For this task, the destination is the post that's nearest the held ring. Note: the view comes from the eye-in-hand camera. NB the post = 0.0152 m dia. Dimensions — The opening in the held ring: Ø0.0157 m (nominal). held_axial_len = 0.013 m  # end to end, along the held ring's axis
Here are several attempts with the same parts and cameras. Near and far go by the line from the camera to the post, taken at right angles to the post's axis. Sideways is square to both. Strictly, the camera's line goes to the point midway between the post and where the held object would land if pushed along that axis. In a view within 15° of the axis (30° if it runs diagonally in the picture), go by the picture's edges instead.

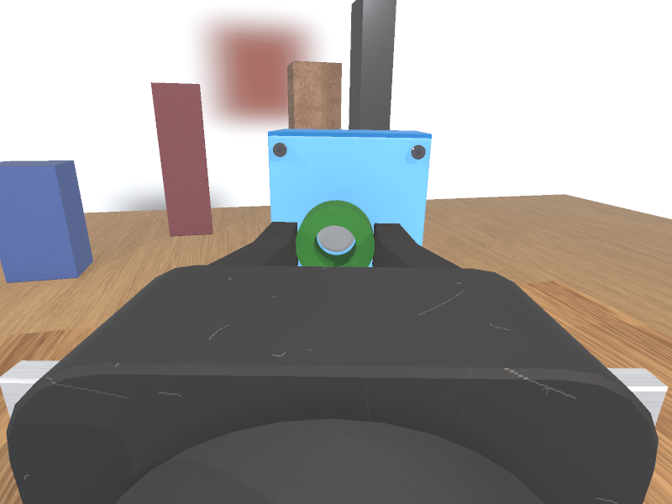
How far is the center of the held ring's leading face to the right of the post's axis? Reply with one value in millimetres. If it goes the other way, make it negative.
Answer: +0.1

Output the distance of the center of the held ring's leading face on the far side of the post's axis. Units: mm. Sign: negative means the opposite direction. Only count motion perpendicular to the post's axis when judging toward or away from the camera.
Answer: -0.1

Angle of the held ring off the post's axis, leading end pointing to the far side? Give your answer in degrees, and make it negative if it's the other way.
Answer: 0

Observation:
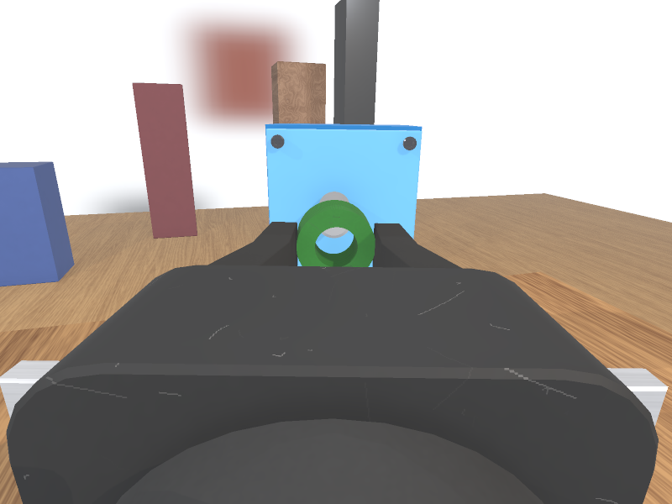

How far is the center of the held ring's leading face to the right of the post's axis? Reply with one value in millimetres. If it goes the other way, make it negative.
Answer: +0.1

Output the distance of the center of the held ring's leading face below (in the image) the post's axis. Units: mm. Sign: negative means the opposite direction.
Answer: +2.7

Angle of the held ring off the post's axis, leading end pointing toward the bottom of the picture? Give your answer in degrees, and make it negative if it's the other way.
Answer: -4

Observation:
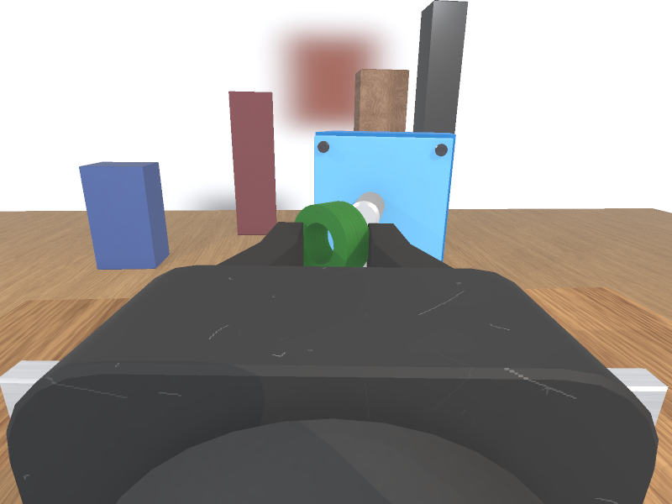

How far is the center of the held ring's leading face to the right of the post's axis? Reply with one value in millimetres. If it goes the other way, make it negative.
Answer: -3.2

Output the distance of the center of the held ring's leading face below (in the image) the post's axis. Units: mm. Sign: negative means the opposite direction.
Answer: -0.1

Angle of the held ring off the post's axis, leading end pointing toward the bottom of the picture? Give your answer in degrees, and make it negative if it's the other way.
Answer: +2

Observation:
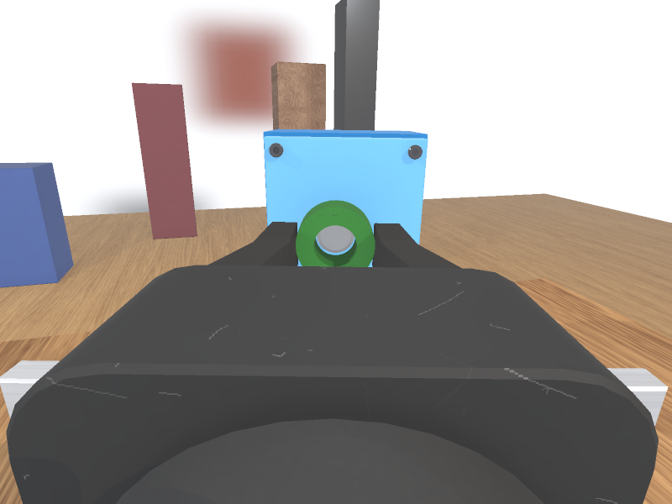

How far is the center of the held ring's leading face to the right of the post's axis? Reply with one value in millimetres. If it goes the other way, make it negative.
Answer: 0.0

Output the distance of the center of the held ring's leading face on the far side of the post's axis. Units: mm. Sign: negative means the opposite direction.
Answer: 0.0

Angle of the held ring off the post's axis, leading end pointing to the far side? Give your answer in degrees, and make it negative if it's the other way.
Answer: 0

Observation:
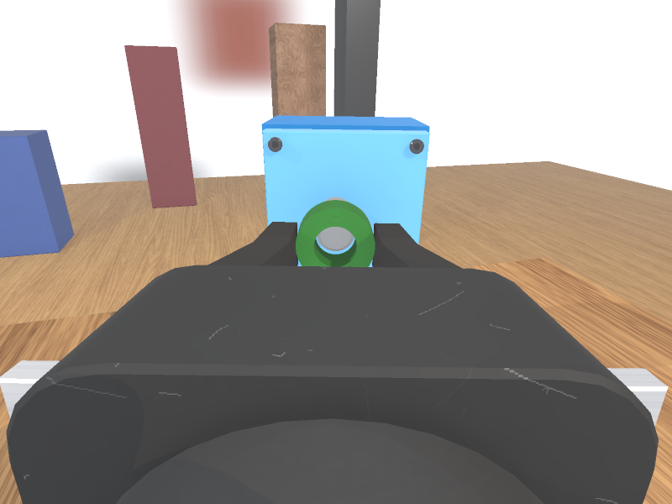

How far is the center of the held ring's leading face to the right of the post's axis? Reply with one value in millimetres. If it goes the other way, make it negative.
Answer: 0.0

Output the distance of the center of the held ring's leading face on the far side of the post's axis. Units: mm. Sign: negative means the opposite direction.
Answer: 0.0

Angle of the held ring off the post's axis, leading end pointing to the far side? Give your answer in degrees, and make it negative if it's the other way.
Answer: +2

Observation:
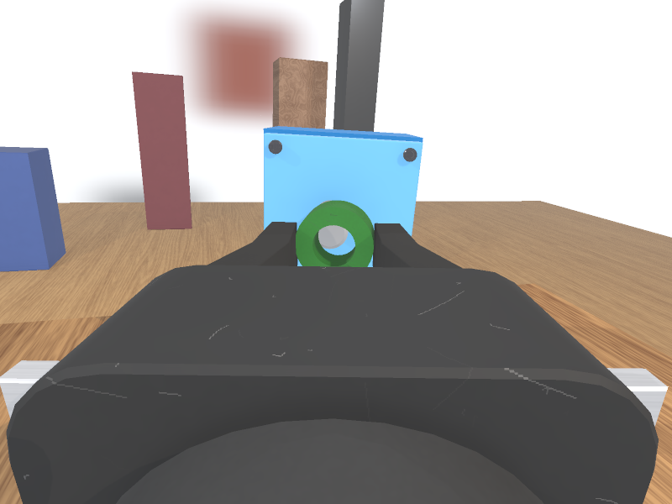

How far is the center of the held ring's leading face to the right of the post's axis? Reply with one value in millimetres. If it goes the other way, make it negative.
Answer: +3.4

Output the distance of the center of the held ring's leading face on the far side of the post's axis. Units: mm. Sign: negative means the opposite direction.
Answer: -0.3

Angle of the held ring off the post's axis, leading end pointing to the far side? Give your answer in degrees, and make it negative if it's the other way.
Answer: 0

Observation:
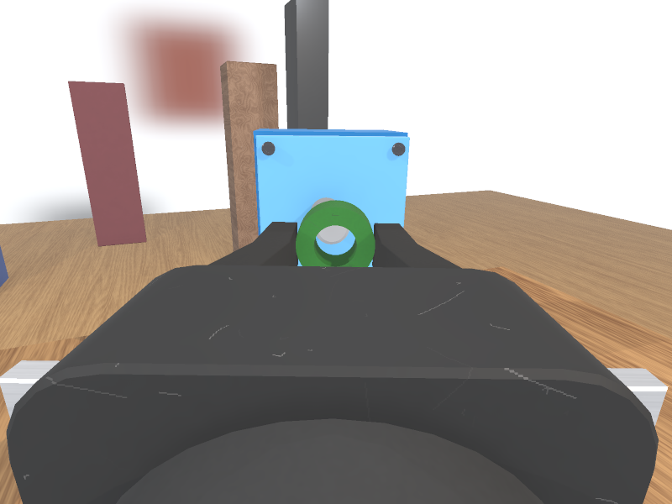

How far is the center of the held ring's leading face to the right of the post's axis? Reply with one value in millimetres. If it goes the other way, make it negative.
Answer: -0.1

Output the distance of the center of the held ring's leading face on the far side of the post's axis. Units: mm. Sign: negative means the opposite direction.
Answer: +0.2
